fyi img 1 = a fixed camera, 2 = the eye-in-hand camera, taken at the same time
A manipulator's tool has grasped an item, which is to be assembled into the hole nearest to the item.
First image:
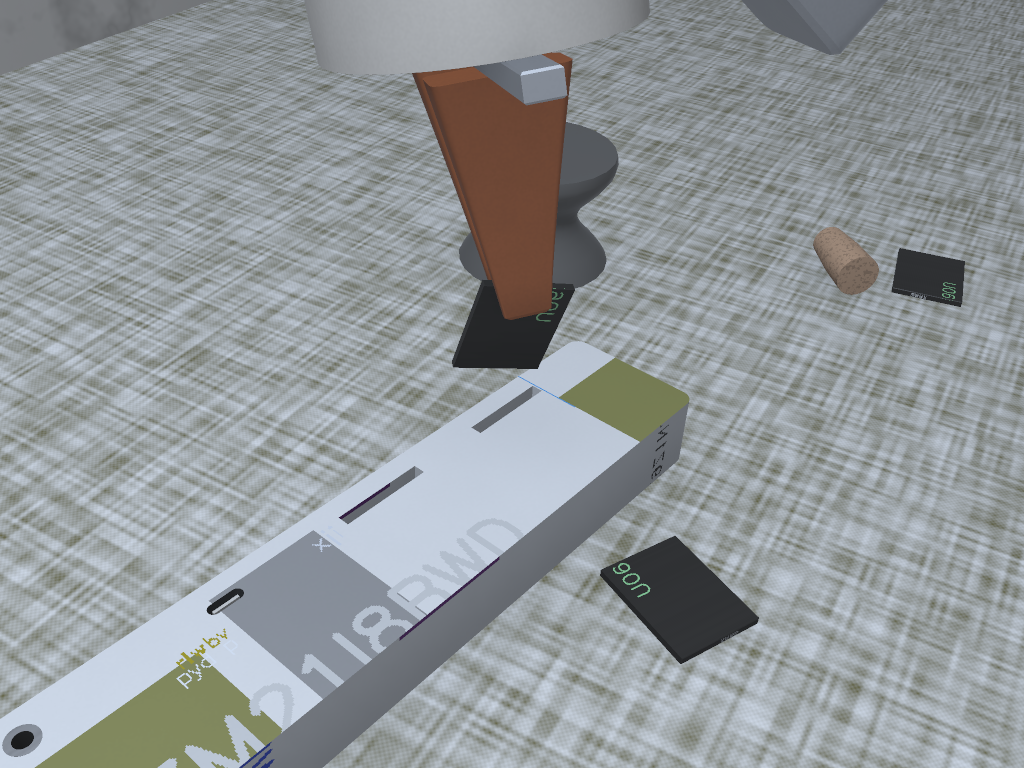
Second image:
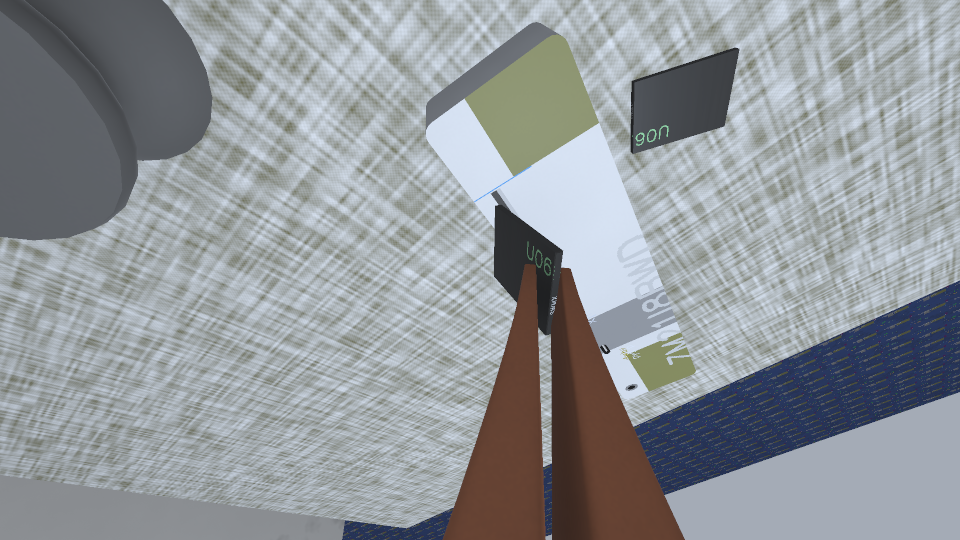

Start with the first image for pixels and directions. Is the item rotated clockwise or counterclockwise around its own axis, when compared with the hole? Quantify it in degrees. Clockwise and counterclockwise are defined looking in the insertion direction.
35° clockwise
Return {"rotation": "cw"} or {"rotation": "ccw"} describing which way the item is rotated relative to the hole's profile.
{"rotation": "cw"}
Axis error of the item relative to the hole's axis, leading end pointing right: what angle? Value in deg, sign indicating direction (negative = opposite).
-14
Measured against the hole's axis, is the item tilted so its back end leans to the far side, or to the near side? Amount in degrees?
13° to the near side
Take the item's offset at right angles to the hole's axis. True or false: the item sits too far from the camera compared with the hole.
True
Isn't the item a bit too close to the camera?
No
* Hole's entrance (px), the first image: (507, 408)
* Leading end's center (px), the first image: (495, 365)
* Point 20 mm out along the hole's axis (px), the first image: (510, 347)
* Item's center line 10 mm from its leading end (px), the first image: (505, 341)
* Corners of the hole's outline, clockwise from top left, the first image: (471, 427), (532, 385), (541, 390), (480, 433)
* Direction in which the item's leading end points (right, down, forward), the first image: [-0.28, 0.61, 0.74]
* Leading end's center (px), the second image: (497, 242)
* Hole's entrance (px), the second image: (514, 219)
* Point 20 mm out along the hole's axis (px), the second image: (527, 257)
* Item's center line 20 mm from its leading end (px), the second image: (529, 272)
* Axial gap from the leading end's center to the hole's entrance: 10 mm
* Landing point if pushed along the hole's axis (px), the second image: (492, 224)
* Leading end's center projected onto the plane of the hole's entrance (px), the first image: (494, 393)
